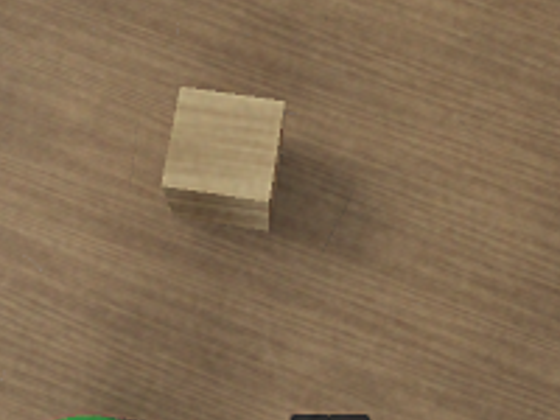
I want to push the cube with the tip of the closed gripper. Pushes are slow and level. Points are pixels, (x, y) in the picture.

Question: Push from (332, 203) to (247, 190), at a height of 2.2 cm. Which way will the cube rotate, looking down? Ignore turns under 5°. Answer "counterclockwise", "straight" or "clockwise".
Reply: clockwise
